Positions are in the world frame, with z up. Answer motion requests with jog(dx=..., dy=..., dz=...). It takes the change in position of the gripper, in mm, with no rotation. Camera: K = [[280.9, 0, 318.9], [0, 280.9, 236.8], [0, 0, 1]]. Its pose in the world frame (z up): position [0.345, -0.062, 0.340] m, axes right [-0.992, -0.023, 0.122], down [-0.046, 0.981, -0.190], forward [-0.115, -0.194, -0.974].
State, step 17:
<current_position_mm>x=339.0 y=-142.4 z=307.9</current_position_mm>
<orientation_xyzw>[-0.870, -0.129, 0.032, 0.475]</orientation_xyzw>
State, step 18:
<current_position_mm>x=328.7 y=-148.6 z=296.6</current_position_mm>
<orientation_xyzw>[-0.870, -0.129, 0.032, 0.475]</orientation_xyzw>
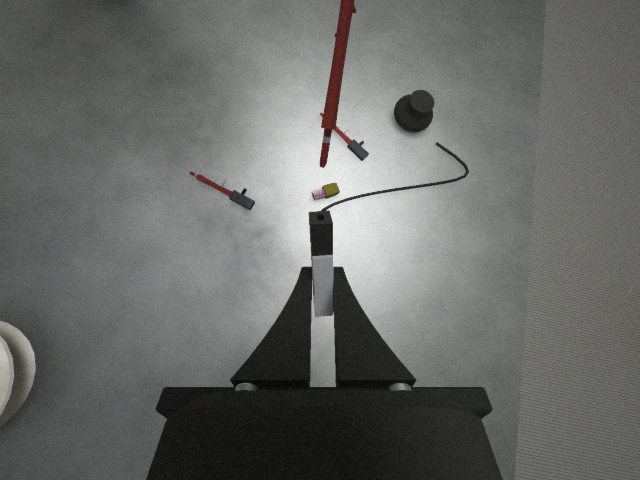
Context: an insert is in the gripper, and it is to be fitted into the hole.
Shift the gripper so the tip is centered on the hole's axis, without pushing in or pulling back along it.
jog(dx=1.3, dy=0.9, dz=0.7)

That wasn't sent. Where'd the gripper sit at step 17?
x=339.0 y=-142.4 z=307.9
